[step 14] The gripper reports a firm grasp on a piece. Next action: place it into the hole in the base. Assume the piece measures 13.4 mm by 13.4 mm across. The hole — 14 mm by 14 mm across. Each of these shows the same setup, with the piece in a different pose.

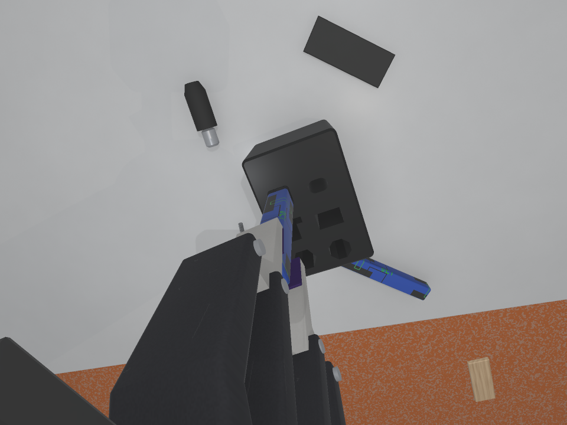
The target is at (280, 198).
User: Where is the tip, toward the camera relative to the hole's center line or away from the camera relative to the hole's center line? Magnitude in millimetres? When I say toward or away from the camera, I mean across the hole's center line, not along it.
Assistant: toward, 0.1 mm
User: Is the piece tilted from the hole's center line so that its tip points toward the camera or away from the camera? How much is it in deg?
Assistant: away, 0.1 degrees
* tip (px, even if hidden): (280, 200)
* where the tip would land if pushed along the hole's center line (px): (281, 198)
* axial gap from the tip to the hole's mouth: 4.0 mm

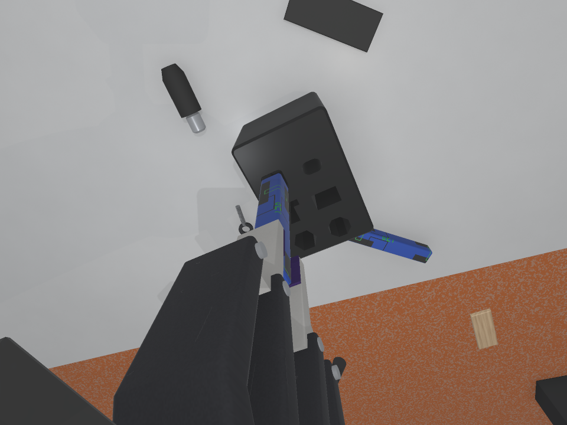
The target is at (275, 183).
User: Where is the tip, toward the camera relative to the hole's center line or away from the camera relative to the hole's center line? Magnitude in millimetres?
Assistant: 0.0 mm
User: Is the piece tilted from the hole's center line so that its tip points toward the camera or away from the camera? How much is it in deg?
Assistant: 0.0 degrees
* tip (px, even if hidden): (275, 185)
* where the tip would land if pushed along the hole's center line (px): (275, 183)
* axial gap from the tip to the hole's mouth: 3.5 mm

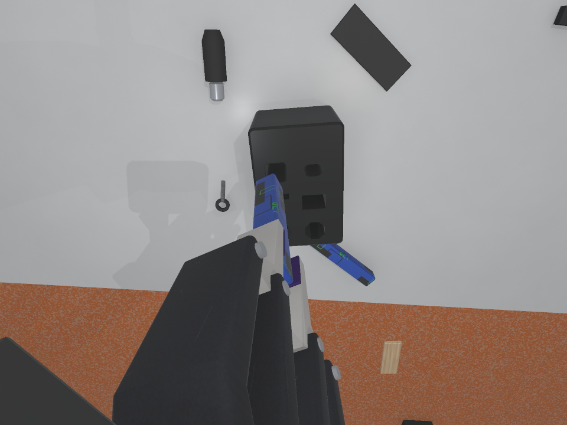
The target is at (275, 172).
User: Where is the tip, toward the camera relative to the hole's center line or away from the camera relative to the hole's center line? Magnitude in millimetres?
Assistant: away, 0.6 mm
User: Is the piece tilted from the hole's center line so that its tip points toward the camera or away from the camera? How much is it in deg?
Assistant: away, 0.6 degrees
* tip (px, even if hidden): (269, 185)
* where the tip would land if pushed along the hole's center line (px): (270, 173)
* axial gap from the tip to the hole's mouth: 21.6 mm

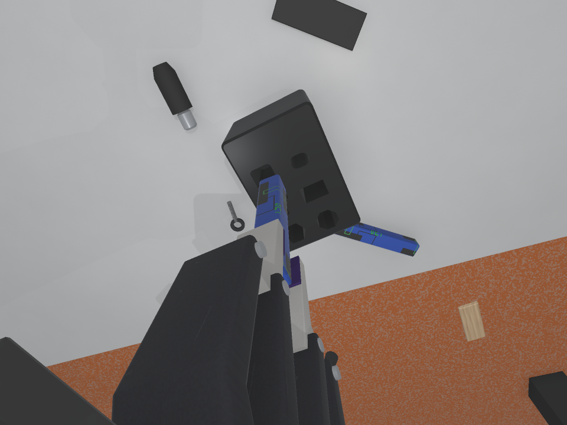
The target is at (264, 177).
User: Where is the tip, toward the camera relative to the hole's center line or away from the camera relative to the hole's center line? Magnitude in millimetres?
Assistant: away, 1.3 mm
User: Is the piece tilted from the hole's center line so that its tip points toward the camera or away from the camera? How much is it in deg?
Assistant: 0.0 degrees
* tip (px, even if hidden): (272, 186)
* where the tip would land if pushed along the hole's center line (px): (273, 179)
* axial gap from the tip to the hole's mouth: 11.4 mm

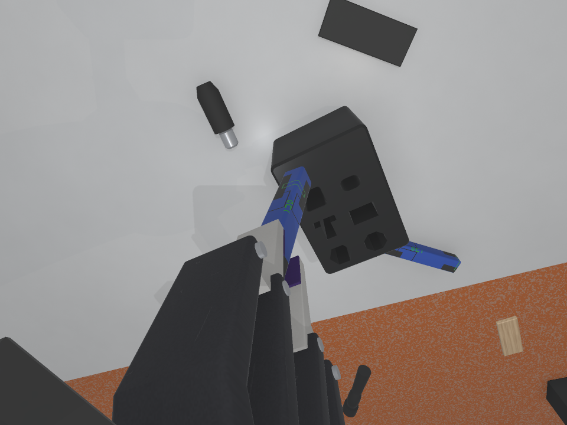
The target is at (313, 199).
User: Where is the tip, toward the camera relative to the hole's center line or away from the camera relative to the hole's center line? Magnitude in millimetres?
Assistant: toward, 16.8 mm
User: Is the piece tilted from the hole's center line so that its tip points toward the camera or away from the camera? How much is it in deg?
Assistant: toward, 2.6 degrees
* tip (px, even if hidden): (298, 178)
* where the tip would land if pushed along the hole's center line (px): (298, 177)
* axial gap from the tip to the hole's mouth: 1.5 mm

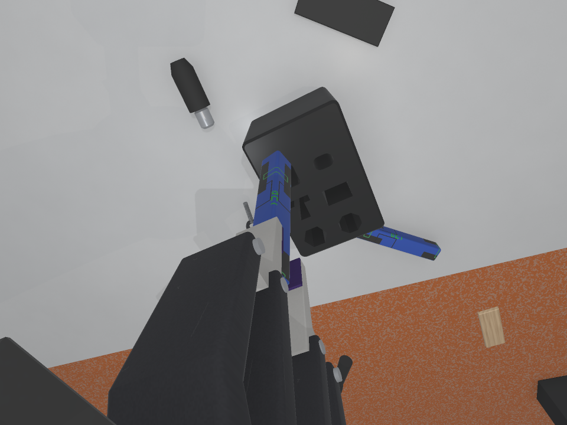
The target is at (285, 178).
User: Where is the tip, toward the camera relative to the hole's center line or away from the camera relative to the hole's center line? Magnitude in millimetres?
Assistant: toward, 11.7 mm
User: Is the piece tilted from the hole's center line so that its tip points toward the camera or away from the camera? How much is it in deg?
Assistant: toward, 11.2 degrees
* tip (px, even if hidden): (276, 162)
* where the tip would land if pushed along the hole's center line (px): (276, 160)
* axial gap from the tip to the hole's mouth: 4.3 mm

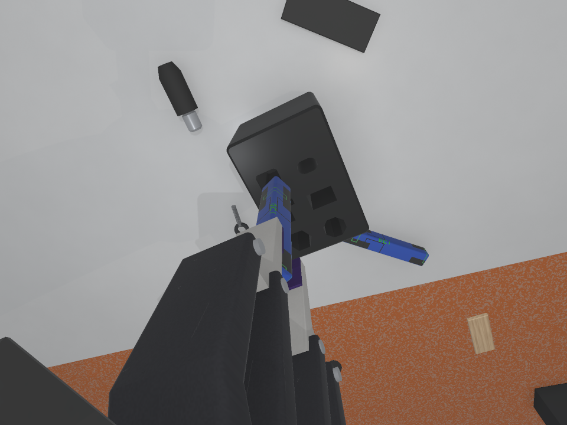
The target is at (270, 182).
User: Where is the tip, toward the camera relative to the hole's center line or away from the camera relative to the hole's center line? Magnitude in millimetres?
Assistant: away, 3.1 mm
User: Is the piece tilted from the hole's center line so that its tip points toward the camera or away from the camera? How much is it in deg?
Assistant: away, 0.9 degrees
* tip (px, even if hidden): (276, 188)
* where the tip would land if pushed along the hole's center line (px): (276, 187)
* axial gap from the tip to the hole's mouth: 2.6 mm

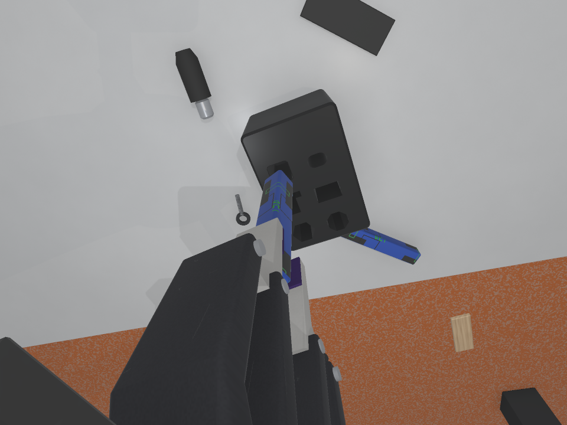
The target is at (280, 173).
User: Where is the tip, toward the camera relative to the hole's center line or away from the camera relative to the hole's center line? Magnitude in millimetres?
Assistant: away, 1.4 mm
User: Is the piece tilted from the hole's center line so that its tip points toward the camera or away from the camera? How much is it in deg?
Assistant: toward, 1.7 degrees
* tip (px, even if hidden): (278, 182)
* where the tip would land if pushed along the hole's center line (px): (279, 175)
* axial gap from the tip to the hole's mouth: 12.0 mm
